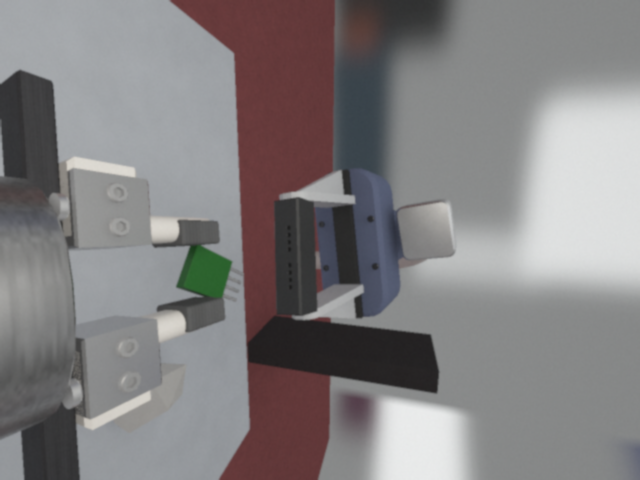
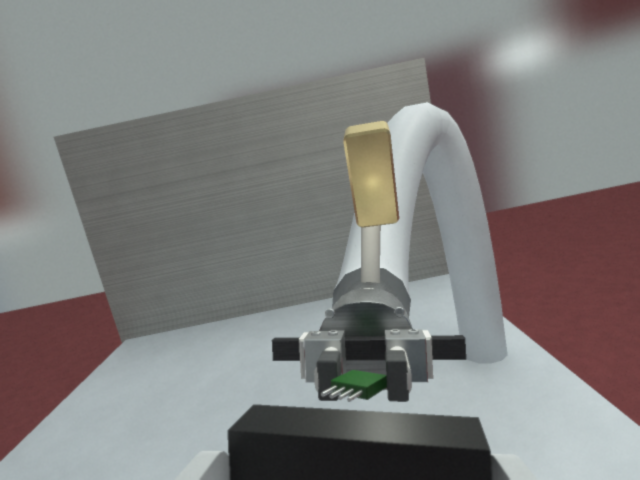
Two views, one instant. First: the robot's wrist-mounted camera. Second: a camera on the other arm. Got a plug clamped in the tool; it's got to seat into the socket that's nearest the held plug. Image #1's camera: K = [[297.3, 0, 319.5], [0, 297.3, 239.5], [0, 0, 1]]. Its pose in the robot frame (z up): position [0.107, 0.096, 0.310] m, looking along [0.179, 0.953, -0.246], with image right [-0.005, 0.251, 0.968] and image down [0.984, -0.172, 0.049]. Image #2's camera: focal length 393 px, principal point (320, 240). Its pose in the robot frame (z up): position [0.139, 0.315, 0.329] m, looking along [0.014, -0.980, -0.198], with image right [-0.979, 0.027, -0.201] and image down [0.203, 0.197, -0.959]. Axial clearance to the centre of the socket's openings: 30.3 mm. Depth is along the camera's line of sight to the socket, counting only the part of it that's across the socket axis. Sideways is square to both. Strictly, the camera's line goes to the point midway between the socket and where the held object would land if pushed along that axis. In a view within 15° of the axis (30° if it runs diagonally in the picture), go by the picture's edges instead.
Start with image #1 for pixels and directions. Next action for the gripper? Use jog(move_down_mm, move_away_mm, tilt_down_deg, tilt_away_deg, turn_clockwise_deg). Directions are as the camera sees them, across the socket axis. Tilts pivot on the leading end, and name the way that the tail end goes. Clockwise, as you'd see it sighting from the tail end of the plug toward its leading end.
jog(-2.6, -3.8, 21, -1, 0)
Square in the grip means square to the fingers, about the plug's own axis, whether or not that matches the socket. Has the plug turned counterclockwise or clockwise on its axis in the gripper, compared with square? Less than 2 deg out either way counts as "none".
none
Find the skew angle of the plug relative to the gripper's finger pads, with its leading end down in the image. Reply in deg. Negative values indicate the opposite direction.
26.3
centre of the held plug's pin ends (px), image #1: (239, 287)
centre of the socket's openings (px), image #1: (289, 276)
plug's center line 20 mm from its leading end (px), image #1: (198, 270)
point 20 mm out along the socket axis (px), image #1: (263, 278)
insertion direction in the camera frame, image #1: [0.47, 0.06, 0.88]
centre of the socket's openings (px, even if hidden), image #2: (322, 428)
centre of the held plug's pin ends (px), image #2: (335, 397)
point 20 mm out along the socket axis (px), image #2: (337, 398)
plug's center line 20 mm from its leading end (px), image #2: (363, 381)
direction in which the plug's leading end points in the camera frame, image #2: [-0.57, -0.03, -0.82]
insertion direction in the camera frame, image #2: [-0.24, -0.01, -0.97]
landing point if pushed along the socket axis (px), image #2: (312, 441)
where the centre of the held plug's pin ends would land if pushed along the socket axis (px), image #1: (283, 282)
